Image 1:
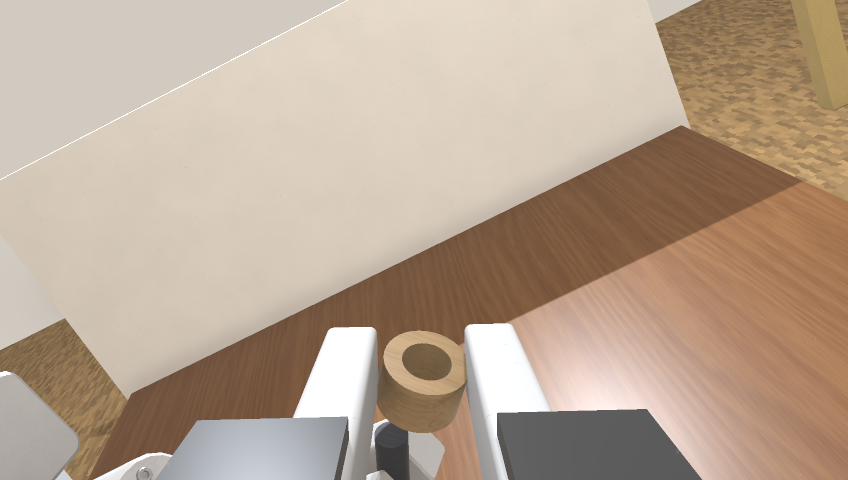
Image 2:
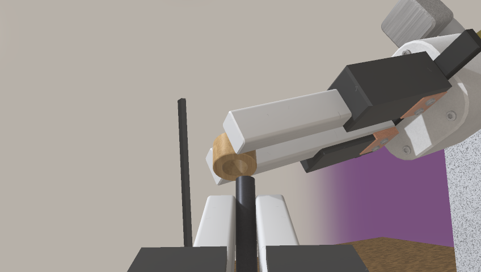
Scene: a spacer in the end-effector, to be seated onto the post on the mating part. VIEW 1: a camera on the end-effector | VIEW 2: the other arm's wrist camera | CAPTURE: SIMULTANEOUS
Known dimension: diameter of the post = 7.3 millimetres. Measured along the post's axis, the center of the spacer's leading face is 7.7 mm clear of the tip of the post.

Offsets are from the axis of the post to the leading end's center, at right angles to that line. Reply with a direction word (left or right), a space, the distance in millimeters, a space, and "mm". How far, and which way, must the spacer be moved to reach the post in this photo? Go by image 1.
left 5.7 mm

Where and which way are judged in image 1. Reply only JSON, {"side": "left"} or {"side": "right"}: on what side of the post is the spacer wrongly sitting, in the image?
{"side": "right"}
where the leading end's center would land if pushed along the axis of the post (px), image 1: (417, 425)

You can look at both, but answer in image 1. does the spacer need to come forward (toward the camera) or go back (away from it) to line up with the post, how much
forward, 2.2 mm

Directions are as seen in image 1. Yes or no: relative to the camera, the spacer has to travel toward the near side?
Yes
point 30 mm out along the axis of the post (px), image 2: (244, 115)

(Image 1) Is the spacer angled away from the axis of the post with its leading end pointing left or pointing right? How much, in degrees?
11° left

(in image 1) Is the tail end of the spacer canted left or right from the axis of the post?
right
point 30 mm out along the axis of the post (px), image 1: (385, 328)

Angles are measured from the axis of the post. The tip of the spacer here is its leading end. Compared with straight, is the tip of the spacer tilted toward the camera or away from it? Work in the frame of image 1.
The tip is tilted 2° away from the camera.
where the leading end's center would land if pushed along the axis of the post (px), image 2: (234, 185)
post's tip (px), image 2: (245, 179)
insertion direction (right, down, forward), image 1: [0.01, 0.83, 0.56]
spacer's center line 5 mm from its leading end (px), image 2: (234, 158)
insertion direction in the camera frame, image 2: [0.01, 0.85, -0.53]
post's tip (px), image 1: (391, 434)
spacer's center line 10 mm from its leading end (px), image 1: (425, 367)
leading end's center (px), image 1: (416, 400)
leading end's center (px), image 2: (234, 167)
